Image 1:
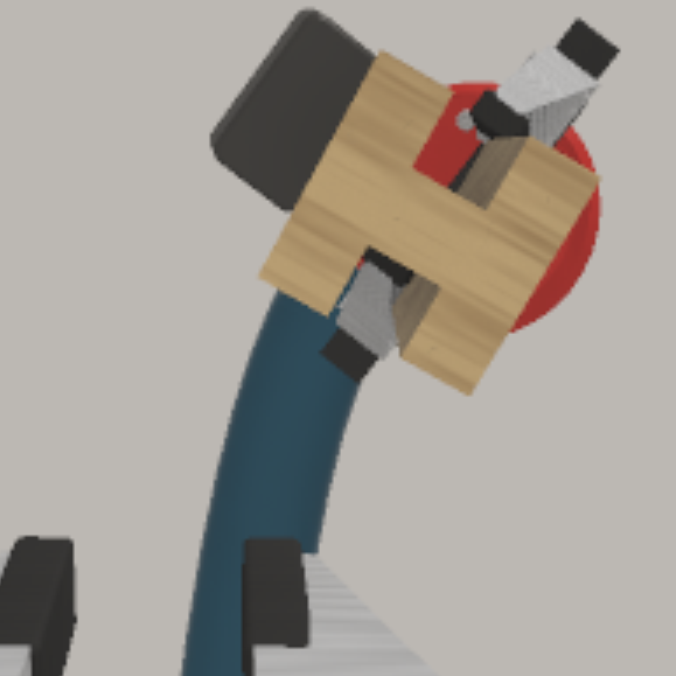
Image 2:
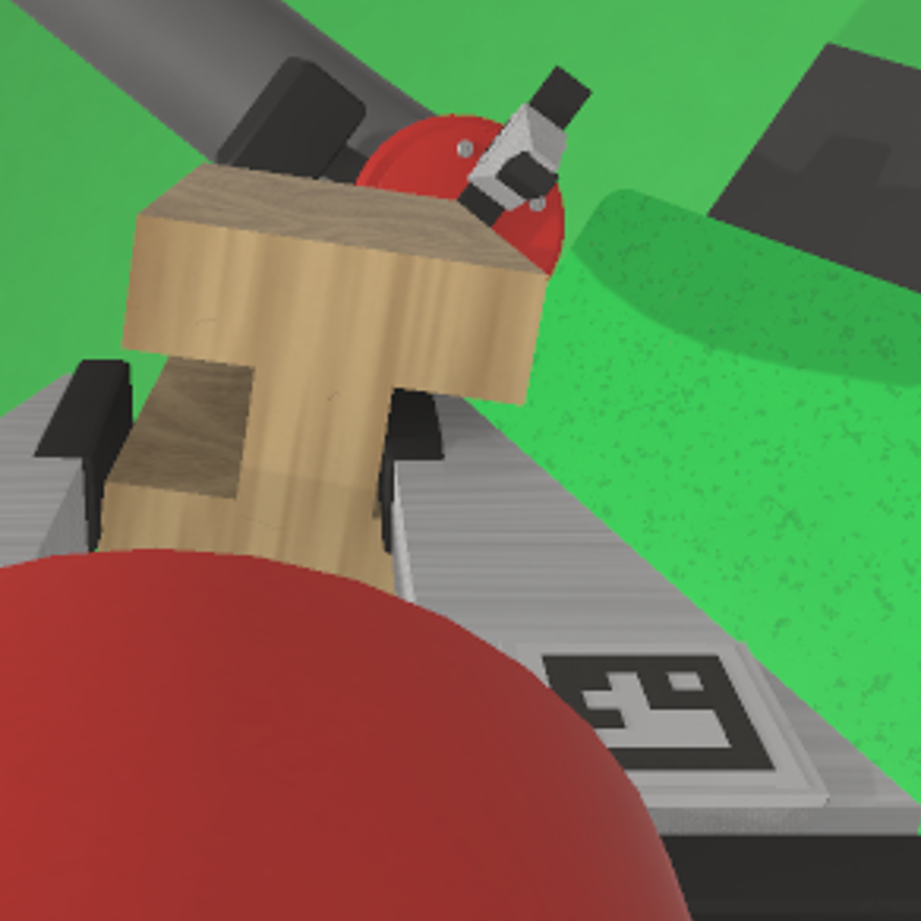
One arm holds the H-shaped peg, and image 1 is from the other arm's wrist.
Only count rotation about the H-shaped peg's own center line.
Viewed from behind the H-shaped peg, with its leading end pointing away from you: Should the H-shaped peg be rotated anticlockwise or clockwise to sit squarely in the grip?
Anticlockwise
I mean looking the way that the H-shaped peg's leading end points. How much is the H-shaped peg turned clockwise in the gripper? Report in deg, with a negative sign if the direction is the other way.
8.1
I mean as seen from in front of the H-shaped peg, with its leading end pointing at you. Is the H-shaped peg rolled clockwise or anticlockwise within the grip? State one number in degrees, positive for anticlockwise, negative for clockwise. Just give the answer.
8.1
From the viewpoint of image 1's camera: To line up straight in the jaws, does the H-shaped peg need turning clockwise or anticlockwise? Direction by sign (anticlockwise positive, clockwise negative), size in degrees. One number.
-8.1
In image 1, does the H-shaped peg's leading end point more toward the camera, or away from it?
Toward
